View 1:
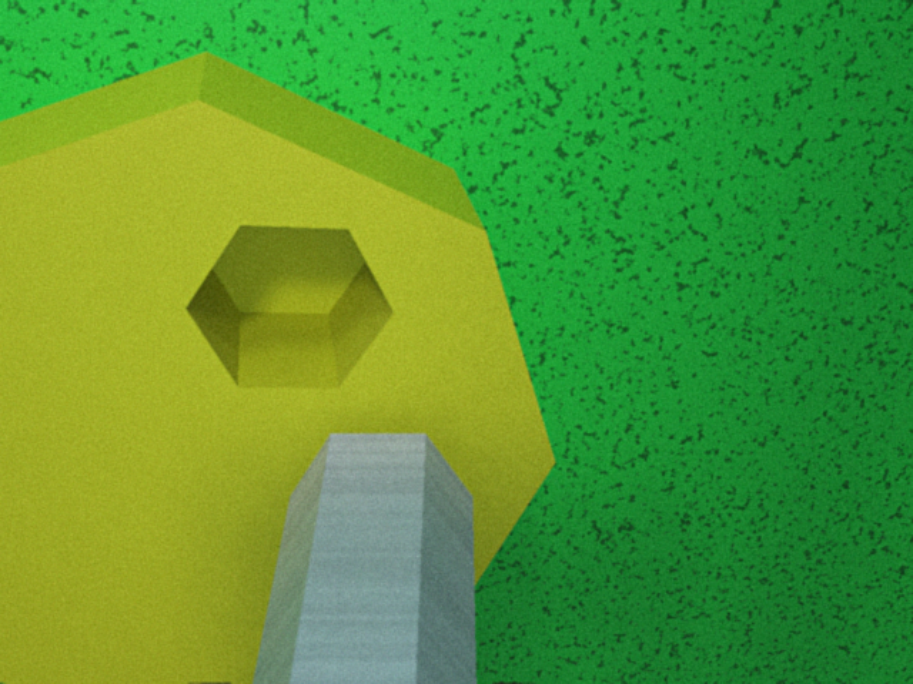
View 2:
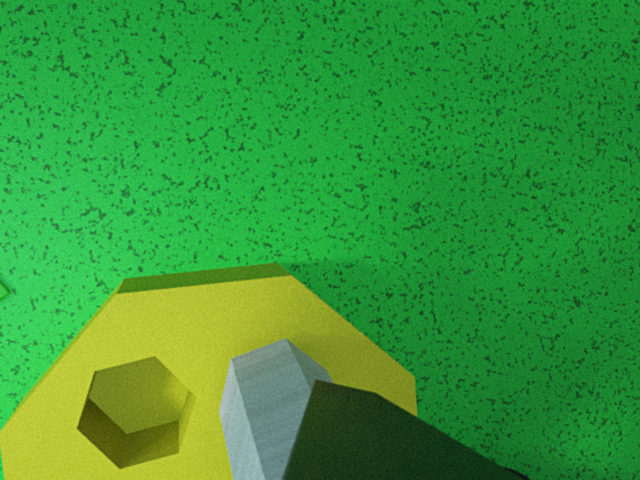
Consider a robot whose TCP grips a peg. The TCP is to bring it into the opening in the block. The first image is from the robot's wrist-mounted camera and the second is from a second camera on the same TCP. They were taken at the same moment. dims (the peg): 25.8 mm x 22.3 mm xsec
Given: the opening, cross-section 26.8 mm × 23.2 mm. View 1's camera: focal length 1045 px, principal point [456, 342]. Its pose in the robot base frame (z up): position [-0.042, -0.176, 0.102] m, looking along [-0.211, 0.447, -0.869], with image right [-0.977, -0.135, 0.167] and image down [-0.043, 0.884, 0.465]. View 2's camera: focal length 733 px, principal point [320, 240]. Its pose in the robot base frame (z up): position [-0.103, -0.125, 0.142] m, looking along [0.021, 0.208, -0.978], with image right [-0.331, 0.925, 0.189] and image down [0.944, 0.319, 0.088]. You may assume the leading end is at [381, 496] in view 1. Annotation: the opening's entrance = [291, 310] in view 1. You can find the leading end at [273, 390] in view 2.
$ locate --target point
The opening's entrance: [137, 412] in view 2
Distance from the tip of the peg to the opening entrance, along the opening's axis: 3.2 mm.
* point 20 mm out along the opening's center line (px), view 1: [297, 388]
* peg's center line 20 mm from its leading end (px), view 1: [371, 602]
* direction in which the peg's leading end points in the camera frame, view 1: [0.00, -0.54, 0.84]
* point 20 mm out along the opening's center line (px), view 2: [131, 445]
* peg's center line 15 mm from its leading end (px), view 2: [285, 423]
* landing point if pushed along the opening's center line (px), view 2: [271, 386]
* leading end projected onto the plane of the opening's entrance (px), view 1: [379, 483]
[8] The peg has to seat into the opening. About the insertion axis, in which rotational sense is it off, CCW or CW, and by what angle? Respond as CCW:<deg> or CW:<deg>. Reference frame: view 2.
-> CCW:7
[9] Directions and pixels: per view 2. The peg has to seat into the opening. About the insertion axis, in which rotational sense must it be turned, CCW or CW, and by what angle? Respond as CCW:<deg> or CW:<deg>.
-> CW:7
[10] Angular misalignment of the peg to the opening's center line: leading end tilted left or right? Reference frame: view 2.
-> left
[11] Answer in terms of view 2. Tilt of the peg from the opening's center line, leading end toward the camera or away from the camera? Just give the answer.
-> toward
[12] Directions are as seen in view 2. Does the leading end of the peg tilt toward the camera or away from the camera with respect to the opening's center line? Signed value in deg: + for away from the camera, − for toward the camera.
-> -11
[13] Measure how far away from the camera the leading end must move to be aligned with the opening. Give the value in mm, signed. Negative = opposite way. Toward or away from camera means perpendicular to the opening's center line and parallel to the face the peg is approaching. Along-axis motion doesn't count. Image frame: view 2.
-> 1.2
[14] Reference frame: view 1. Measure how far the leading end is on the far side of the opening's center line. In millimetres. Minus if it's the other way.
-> 29.2
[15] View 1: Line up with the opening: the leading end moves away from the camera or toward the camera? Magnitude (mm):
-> toward, 29.2 mm
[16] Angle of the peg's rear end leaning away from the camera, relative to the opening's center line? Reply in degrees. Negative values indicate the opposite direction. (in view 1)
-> 4
